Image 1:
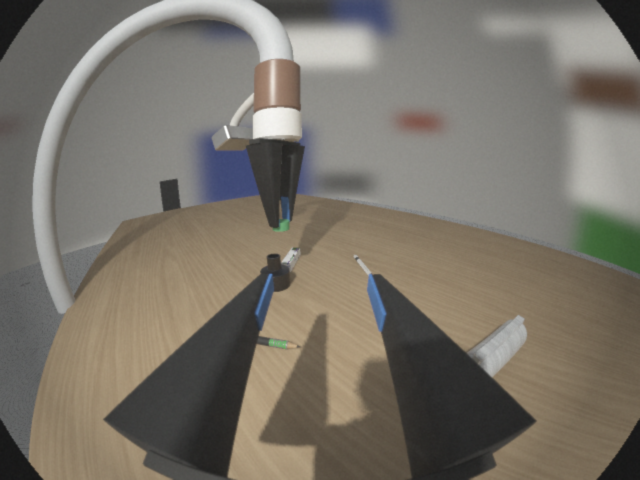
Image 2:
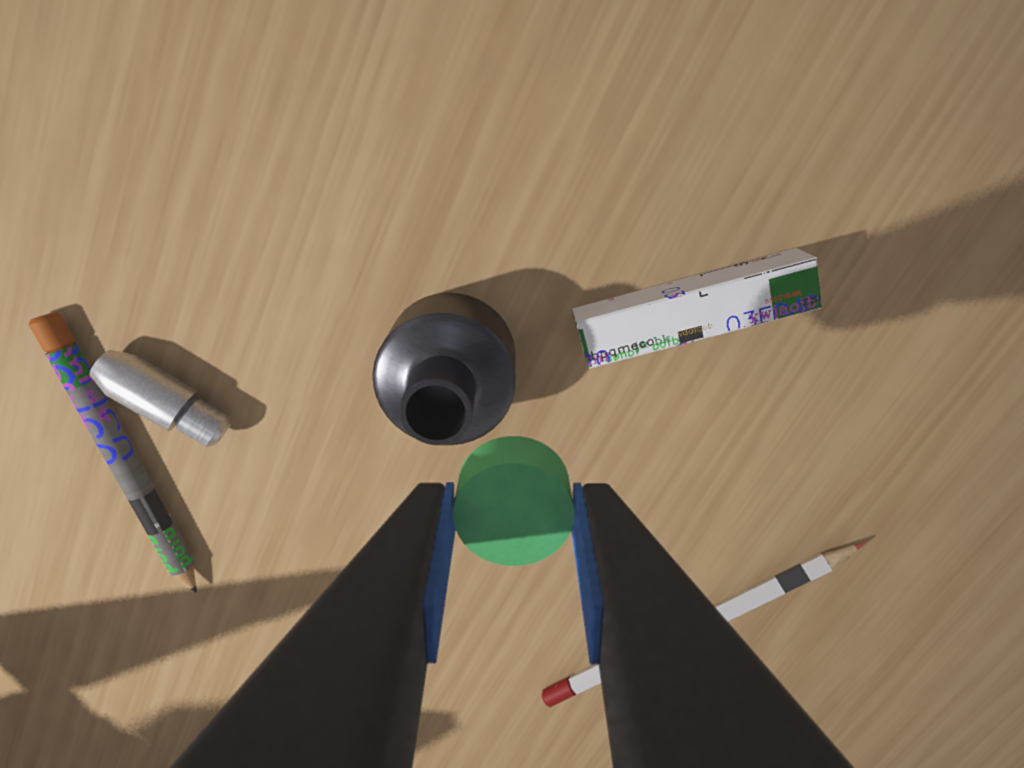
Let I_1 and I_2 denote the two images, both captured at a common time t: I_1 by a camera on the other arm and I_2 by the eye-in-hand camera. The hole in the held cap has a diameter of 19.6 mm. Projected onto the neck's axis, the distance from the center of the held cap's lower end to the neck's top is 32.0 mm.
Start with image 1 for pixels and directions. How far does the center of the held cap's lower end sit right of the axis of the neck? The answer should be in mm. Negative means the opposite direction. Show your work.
Leading end at (281, 229), neck at (273, 255)
Gap along the axis ≈ 32.0 mm
Pushed straight on, it lands at (282, 251)
Its miss has a component of 9.7 px right
Scale that way ≈ 0.72 px/mm
Offset = 9.7 / 0.72 = 13.5 mm
So: 13.5

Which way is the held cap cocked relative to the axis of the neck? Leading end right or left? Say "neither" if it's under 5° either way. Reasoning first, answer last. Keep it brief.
Leading end at (281, 229)
10 mm back along its center line: (280, 222)
If it were straight, that would be at (280, 222)
The difference has a component of 0.0 px left
At about 0.73 px/mm, that's 0.0 / 0.73 = 0.0 mm
Its back end leans asin(0.0 / 10) = 0° that way
So: neither

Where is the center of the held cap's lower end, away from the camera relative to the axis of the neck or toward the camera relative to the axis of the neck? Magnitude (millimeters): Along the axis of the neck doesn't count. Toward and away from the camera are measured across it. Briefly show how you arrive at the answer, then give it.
Image 1: leading end at (281, 229), neck at (273, 255)
Image 2: leading end at (513, 485), neck at (435, 413)
Let g be the gap along the axis, d the offset away from image 1's camera, and s the offset to the right in image 1
s ≈ 13.5 mm
In image 1 it looks 35.3 mm out along the axis: 0.93 g + 0.38 d - 0.01 s = 35.3
In image 2 it looks 10.5 mm out along the axis: 0.43 g - 0.71 d + 0.55 s = 10.5
Solving: g = 32.0 mm, d = 15.0 mm
So: Away, 15.0 mm

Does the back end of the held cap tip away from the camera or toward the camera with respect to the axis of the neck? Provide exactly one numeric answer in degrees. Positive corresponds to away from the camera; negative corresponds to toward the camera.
0
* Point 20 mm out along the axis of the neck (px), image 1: (272, 241)
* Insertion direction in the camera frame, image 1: [0.01, 0.95, 0.32]
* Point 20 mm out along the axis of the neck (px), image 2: (425, 449)
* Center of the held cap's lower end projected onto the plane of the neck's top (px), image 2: (513, 420)
